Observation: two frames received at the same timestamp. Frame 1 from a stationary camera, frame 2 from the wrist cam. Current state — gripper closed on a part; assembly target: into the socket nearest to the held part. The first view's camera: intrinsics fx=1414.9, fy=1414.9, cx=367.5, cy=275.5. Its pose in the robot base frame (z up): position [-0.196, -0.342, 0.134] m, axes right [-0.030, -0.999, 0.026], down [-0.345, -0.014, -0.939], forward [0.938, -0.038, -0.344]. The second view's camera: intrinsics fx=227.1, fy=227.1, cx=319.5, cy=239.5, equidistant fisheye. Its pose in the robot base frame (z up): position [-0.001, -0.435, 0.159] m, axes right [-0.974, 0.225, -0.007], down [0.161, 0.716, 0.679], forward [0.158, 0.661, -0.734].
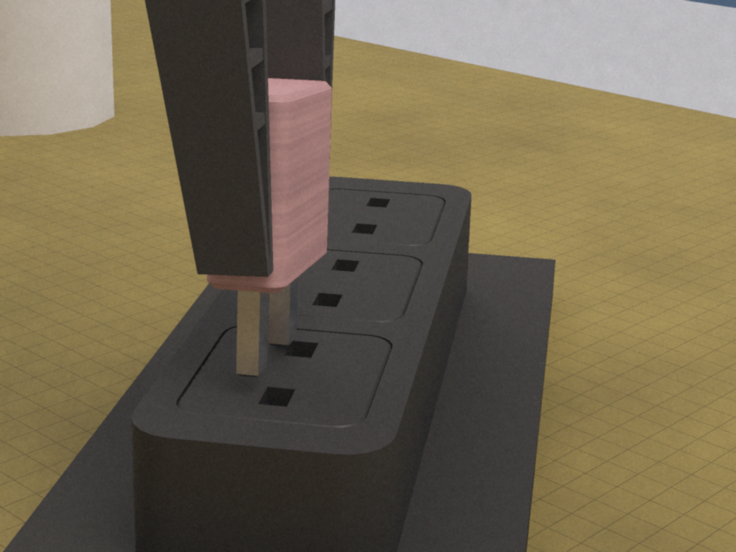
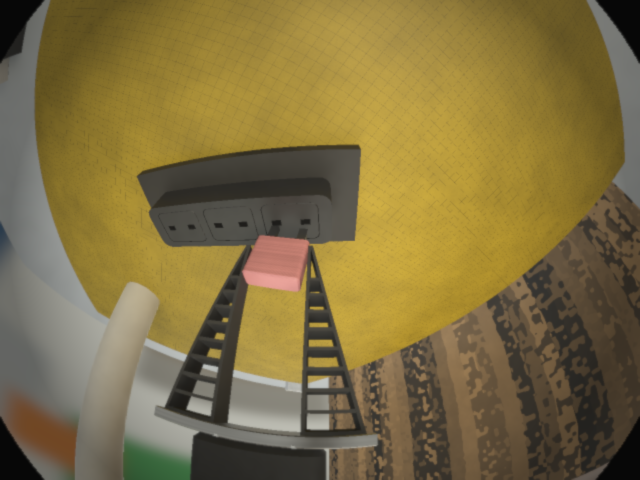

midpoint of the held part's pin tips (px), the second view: [289, 228]

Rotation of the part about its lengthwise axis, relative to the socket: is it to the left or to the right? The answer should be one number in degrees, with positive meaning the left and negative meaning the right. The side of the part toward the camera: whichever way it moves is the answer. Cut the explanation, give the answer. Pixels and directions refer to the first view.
2

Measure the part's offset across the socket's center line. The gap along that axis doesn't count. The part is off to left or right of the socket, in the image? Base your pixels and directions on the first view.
Left
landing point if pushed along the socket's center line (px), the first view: [267, 367]
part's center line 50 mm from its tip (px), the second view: [270, 282]
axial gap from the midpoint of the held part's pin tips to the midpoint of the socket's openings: 2.1 mm
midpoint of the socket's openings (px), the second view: [290, 222]

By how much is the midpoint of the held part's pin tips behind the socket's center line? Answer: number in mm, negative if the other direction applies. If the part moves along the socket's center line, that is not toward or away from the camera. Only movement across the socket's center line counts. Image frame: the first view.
2.1

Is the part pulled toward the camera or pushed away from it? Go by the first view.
pushed
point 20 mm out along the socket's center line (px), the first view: [290, 270]
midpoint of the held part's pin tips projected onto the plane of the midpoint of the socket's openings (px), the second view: [290, 227]
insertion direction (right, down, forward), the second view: [0.01, -0.68, 0.73]
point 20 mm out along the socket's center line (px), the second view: [287, 240]

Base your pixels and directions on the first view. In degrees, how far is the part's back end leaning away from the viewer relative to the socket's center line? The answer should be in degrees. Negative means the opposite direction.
8

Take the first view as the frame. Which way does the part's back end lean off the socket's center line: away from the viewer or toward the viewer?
away
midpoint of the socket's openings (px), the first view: [289, 371]
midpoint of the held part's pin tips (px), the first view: [267, 357]
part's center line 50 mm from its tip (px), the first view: [274, 87]

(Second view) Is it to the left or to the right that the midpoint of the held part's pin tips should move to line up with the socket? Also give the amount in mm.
0.0 mm

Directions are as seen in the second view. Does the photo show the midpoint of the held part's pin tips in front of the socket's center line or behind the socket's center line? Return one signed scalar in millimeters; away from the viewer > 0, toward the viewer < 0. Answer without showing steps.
4.6

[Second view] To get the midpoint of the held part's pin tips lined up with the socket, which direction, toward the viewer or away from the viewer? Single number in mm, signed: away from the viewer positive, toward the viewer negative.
-4.6
